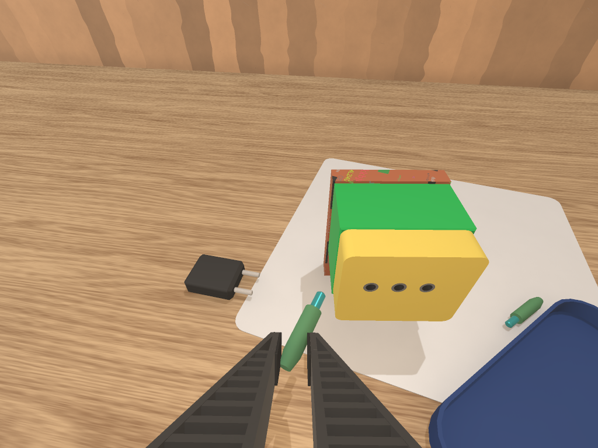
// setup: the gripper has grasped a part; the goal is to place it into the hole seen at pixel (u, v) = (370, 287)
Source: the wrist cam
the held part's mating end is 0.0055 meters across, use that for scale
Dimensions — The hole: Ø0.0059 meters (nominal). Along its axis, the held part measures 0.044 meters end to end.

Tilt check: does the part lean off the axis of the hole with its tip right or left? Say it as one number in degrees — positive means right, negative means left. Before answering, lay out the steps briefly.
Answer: Tip at (321, 293)
30 mm back along its center line: (297, 341)
If it were straight, that would be at (324, 346)
The difference has a component of 26.2 px left
At about 2.02 px/mm, that's 26.2 / 2.02 = 13.0 mm
Its rear end leans asin(13.0 / 30) = 26° that way, so its tip points right
Answer: 26
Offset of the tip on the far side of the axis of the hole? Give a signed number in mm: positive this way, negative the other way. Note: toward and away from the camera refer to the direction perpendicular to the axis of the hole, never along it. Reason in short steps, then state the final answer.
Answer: Tip at (321, 293), hole at (370, 287)
Gap along the axis ≈ 6.6 mm
Pushed straight in, it lands at (321, 283)
Its miss has a component of 8.2 px to the near side
Scale that way ≈ 1.01 px/mm
Offset = 8.2 / 1.01 = 8.1 mm
Answer: -8.1
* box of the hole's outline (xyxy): [365, 284, 375, 290]
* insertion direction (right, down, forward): [0.01, -0.68, 0.73]
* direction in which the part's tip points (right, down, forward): [0.44, -0.65, 0.62]
